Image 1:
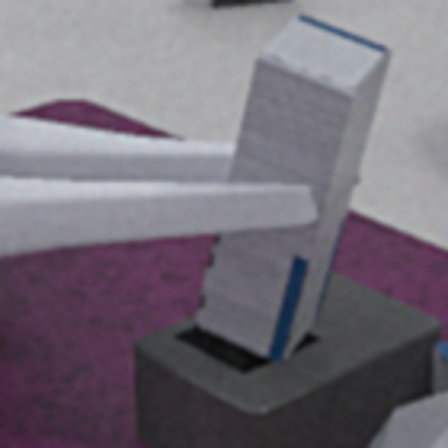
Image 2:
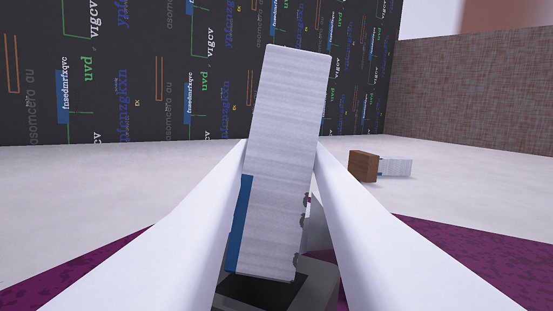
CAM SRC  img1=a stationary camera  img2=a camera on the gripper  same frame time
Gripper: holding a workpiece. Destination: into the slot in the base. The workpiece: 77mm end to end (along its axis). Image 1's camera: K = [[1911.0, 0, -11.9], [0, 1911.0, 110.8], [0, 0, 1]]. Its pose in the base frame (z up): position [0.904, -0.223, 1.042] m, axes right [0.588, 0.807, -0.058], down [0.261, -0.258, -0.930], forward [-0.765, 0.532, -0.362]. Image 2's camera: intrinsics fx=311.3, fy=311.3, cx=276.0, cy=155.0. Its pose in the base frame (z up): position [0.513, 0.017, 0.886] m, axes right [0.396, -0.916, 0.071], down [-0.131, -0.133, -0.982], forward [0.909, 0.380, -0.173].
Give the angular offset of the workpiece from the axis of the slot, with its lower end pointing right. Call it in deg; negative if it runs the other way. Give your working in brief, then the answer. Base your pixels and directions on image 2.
Lower end at (258, 268)
50 mm back along its center line: (283, 131)
If it were straight, that would be at (268, 128)
The difference has a component of 16.3 px right
At about 2.87 px/mm, that's 16.3 / 2.87 = 5.7 mm
Its top leans asin(5.7 / 50) = 7° that way, so its lower end points left
Final answer: -7

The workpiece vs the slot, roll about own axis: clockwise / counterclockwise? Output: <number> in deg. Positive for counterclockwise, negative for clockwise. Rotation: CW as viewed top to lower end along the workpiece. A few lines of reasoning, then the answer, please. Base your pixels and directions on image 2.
Across its lower end, its midline runs from (229, 263) to (288, 274)
Matched to the slot, that would run from (233, 261) to (286, 277)
So it's rolled about 23° counterclockwise
Final answer: 23

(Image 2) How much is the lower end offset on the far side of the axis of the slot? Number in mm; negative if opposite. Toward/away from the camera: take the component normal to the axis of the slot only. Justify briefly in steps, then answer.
Image 2: lower end at (258, 268), slot at (262, 282)
Image 1: lower end at (256, 321), slot at (246, 337)
Let g be the gap along the axis, d the offset away from image 2's camera, and s the offset to the right in image 2
s ≈ -1.7 mm
In image 2 it looks 4.5 mm out along the axis: 0.85 g + 0.53 d = 4.5
In image 1 it looks 2.4 mm across the axis (right is positive): 0.92 d - 0.39 s = 2.4
Solving: g = 4.1 mm, d = 1.9 mm
Final answer: 1.9

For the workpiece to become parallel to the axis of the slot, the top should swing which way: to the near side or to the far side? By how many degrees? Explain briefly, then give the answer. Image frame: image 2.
If it were straight, the workpiece would be seen about 60° from end-on
It's seen about 75° from end-on
Its top leans 75 - 60 = 15° to the far side, so its lower end points to the near side
Final answer: near side, 15 degrees

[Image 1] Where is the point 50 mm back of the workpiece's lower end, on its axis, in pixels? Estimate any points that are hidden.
(300, 152)

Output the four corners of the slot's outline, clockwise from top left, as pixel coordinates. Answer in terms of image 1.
(170, 336), (249, 303), (323, 339), (244, 375)

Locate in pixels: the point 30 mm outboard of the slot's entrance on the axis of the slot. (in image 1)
(245, 223)

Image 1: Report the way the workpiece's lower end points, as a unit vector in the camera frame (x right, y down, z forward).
[-0.11, 0.82, 0.56]

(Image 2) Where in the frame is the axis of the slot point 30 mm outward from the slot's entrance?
(268, 200)

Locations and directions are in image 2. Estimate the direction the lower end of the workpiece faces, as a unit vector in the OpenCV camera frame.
[-0.18, 0.98, -0.10]

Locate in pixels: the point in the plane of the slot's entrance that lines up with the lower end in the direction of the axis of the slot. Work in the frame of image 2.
(258, 279)

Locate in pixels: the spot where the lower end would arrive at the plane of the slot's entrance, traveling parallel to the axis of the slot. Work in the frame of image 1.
(257, 336)
